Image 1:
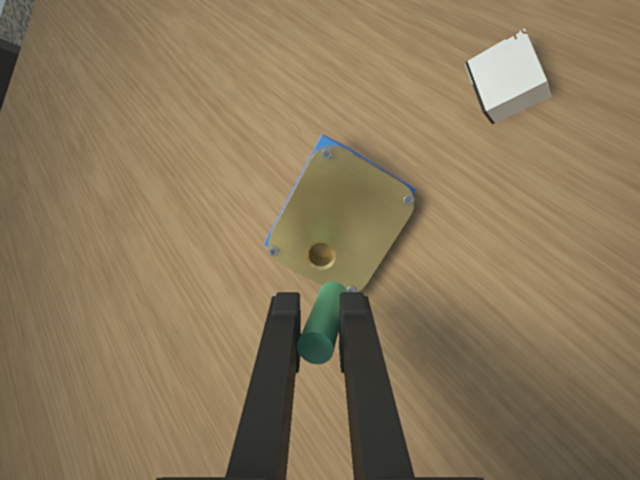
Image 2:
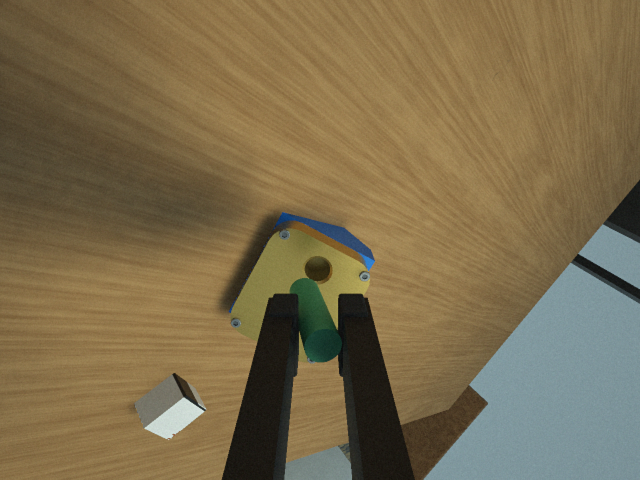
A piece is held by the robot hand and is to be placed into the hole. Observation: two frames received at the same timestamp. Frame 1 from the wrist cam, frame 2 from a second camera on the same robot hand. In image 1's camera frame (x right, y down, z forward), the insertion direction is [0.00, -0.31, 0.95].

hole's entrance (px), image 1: (320, 255)
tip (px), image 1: (333, 294)
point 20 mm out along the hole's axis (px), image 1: (320, 270)
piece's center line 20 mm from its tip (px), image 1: (326, 316)
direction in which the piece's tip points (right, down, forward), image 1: [0.18, -0.31, 0.93]
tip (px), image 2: (304, 291)
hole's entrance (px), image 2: (317, 270)
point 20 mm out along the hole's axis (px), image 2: (317, 286)
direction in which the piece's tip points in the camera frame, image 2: [-0.18, -0.31, 0.93]
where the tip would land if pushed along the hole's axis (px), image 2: (306, 261)
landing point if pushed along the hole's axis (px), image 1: (331, 264)
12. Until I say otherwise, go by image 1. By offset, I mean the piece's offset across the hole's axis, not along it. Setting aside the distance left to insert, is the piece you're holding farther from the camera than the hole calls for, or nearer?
Farther
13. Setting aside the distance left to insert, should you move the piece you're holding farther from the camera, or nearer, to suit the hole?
Nearer
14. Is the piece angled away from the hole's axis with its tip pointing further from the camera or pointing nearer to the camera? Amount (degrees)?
0.5° further
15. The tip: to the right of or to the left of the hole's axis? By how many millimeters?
5.5 mm right
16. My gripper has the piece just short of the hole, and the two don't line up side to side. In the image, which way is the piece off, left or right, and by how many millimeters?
Right, 5.5 mm
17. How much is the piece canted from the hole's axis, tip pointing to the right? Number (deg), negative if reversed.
10.5
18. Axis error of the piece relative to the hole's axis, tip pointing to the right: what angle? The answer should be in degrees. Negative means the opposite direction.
10.5
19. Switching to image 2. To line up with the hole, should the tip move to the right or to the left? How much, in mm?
5.9 mm right
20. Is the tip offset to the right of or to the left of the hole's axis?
left
